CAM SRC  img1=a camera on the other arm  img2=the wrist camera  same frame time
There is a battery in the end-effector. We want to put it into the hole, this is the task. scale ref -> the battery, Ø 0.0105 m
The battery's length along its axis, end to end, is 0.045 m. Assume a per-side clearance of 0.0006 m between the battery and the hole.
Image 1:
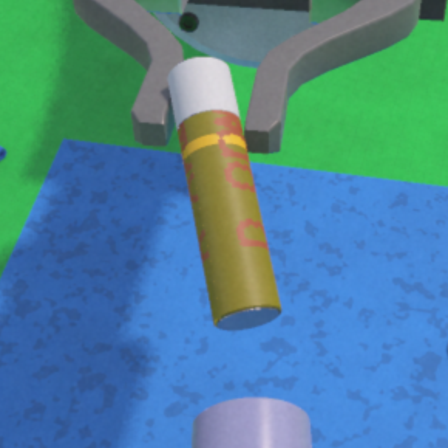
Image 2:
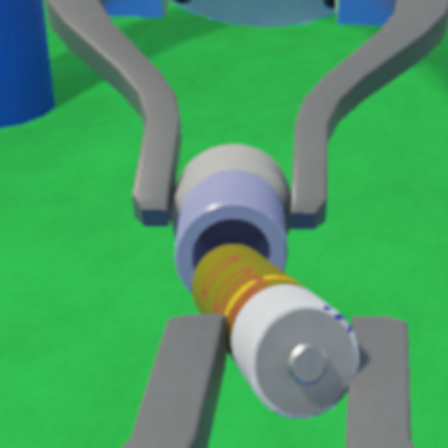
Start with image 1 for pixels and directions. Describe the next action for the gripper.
Swing the battery's rear end 10° right and 15° away from the camera, pivoting on its tip. Move the battery 2.9 mm away from the camera. Then guide it straight in.
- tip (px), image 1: [248, 319]
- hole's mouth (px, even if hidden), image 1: [251, 423]
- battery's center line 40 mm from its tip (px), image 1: [202, 94]
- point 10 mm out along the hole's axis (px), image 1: [250, 361]
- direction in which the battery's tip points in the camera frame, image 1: [0.22, 0.91, -0.35]
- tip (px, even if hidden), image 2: [231, 283]
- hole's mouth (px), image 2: [231, 255]
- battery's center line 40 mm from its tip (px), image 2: [296, 351]
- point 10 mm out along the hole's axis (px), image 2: [231, 286]
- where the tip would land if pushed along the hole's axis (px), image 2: [231, 237]
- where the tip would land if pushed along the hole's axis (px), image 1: [250, 414]

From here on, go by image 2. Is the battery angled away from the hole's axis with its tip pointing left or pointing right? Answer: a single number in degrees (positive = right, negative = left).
-9

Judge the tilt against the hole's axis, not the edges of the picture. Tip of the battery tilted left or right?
Left
